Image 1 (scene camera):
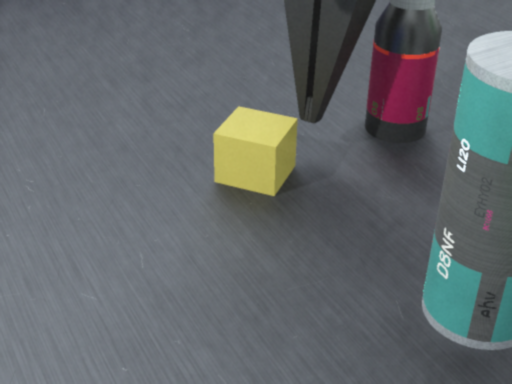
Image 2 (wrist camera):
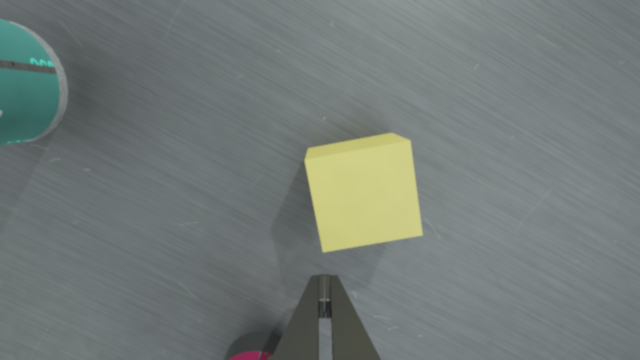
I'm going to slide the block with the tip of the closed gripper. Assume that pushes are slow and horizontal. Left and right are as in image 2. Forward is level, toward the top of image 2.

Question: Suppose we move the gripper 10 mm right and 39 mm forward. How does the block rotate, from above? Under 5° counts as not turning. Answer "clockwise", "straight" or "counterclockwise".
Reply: clockwise
